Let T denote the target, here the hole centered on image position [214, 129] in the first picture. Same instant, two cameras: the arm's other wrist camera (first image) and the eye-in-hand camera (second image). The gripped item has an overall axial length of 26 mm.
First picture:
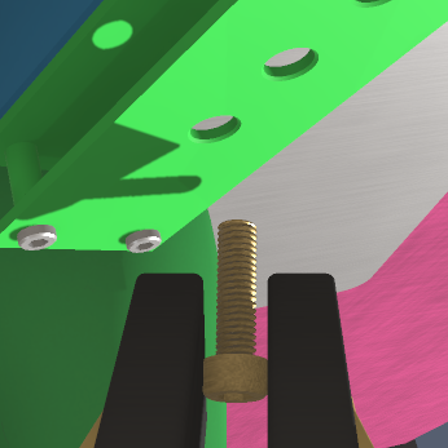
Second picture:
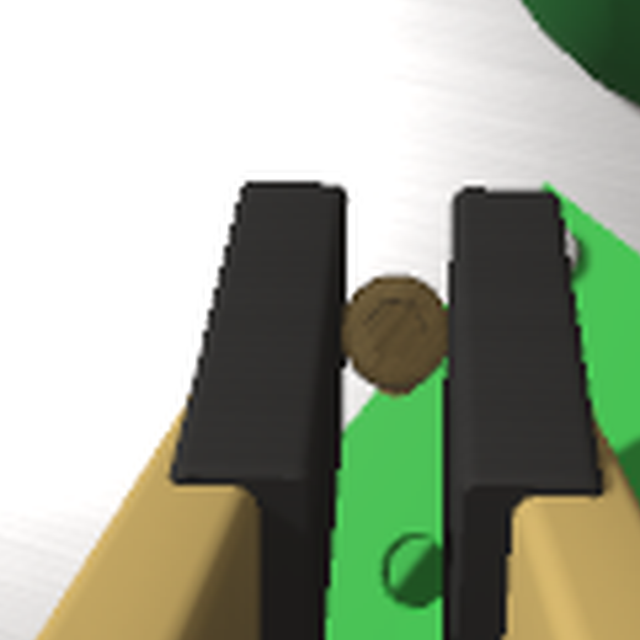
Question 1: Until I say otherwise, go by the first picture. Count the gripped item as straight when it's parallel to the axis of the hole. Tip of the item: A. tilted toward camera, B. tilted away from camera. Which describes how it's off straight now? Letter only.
B
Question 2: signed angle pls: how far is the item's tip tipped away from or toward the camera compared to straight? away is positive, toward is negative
+2°
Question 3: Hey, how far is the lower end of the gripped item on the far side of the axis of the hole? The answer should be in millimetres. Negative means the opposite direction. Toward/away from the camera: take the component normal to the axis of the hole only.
19.0
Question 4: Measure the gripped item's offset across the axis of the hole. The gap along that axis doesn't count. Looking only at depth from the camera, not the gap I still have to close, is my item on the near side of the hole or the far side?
It's on the far side.
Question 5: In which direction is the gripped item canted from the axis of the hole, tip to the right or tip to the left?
Right
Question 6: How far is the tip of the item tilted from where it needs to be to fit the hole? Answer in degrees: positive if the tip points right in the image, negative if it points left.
+15°
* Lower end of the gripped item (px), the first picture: x=237, y=226
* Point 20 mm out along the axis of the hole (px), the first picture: x=253, y=264
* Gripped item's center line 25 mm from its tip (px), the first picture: x=235, y=392
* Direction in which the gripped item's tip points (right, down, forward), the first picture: [0.00, -0.90, 0.44]
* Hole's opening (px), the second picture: x=416, y=571
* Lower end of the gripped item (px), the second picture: x=395, y=367
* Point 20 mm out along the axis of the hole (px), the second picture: x=358, y=565
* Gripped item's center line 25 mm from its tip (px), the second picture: x=395, y=328
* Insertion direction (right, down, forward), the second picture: [0.25, 0.36, 0.90]
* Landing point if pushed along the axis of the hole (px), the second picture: x=414, y=377
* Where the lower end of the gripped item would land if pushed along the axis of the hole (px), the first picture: x=225, y=184
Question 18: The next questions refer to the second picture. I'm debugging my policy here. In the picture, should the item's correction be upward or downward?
Downward
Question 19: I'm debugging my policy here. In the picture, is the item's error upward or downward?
Upward
